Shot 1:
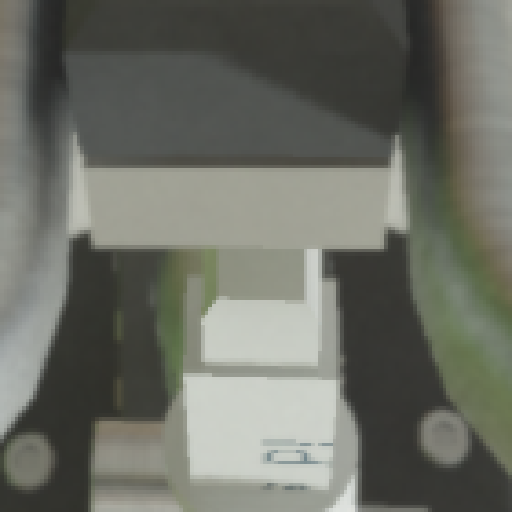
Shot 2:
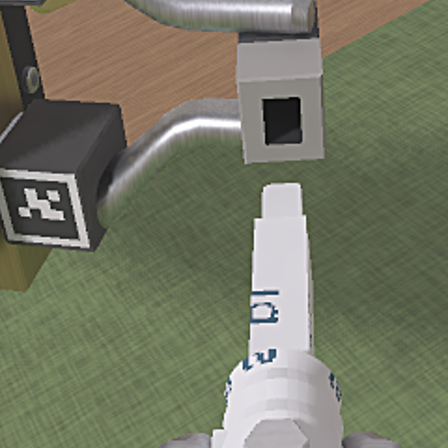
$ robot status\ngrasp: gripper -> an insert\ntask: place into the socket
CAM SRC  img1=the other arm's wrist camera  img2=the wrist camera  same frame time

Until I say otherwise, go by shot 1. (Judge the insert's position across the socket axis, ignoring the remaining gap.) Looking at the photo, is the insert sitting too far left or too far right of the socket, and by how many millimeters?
Too far right, 1 mm
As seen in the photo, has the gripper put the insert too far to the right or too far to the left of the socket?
It has put it too far to the right.
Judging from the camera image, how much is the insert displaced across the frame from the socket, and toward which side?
1 mm toward the right
